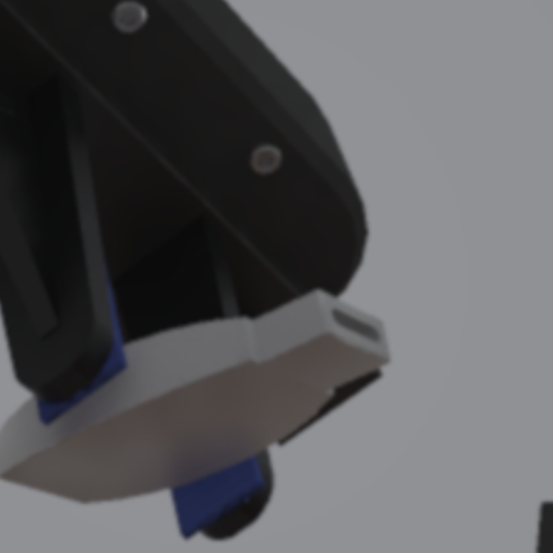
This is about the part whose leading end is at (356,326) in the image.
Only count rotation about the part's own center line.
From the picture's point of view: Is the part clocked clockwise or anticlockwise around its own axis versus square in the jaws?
anticlockwise
